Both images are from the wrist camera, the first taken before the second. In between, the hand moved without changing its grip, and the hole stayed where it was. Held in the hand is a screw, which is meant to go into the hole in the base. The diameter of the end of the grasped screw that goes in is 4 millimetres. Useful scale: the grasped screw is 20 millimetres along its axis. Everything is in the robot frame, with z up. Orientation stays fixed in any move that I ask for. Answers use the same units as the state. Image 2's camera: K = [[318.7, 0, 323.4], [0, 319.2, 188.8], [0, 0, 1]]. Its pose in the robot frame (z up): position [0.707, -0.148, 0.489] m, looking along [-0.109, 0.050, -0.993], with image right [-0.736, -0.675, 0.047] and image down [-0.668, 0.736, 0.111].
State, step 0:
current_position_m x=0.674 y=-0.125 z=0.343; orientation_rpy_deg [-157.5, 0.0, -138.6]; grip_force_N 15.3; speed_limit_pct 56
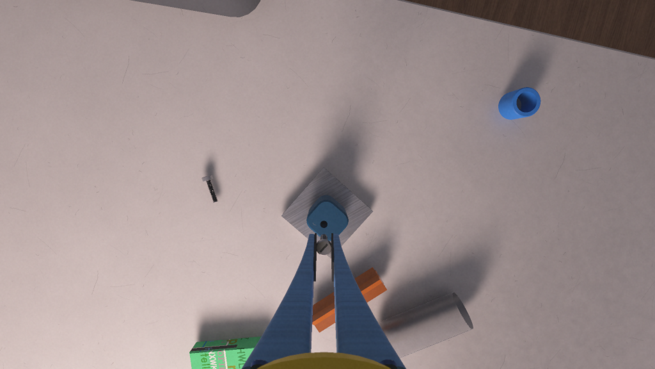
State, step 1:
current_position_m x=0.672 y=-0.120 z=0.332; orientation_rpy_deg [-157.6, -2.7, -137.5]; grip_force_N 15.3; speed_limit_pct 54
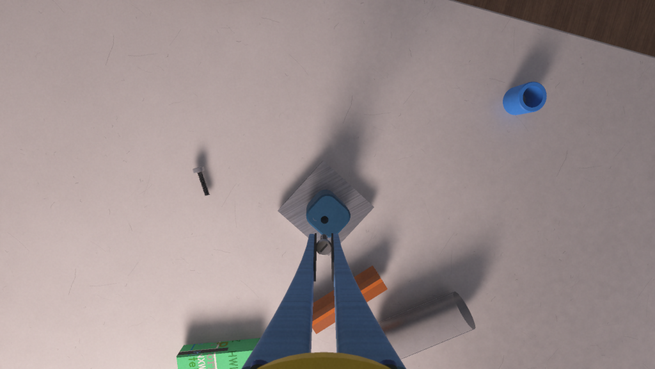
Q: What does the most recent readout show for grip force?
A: 15.3 N
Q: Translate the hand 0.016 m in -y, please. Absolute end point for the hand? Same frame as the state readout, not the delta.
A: x=0.672 y=-0.136 z=0.332
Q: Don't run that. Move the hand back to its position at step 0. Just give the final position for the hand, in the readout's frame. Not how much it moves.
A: x=0.674 y=-0.125 z=0.343
